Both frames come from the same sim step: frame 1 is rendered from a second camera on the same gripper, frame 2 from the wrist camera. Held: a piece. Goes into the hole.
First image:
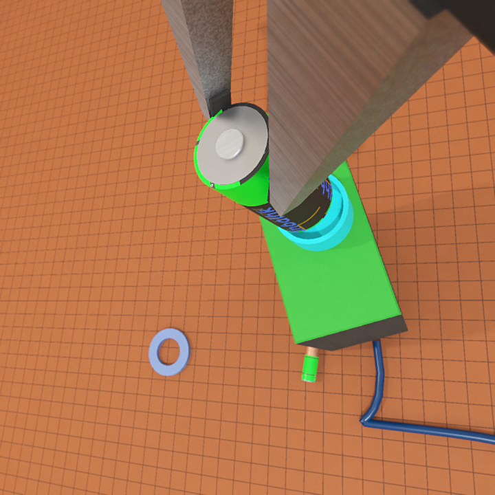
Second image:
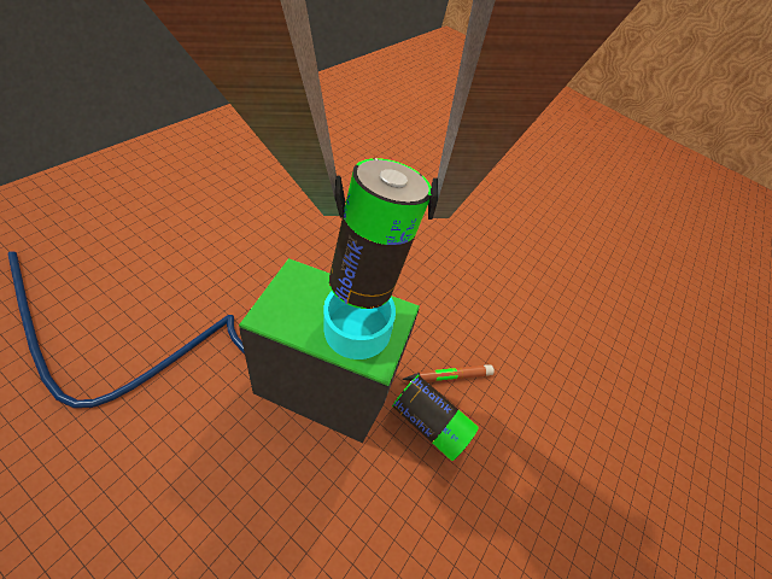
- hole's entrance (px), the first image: (309, 206)
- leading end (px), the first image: (299, 198)
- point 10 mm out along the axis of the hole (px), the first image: (305, 201)
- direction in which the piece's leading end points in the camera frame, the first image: [0.50, 0.22, 0.84]
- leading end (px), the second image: (360, 284)
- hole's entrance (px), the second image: (360, 308)
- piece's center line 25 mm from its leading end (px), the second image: (372, 247)
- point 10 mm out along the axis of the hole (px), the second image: (361, 297)
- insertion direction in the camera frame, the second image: [-0.11, 0.62, 0.78]
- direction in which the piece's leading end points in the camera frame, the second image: [-0.26, 0.68, 0.69]
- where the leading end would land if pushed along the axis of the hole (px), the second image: (358, 306)
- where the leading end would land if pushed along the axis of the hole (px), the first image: (308, 209)

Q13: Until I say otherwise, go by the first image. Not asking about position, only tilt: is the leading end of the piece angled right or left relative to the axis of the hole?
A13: right

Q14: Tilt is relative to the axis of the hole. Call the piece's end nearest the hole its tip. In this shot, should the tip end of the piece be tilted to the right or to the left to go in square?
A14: It should be tilted to the left.

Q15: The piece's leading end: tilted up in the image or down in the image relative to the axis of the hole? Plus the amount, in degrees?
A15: 3° down

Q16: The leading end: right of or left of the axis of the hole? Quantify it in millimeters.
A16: 0.6 mm left

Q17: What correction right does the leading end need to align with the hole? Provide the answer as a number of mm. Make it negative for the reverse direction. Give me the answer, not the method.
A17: 0.6

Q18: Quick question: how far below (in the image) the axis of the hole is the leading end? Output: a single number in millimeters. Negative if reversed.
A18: 1.4

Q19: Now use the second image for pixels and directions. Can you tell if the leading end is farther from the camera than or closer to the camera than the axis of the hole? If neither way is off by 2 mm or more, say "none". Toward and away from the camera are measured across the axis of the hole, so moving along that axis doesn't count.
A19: none
